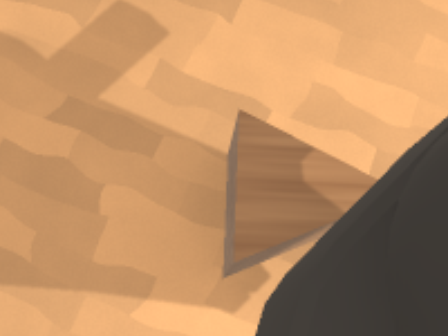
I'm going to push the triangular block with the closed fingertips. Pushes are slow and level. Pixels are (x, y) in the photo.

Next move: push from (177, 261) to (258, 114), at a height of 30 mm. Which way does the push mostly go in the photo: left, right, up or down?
up

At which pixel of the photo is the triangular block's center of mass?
(279, 203)

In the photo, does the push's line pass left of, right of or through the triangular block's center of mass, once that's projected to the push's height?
Left of it

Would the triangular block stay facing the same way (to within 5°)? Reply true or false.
false
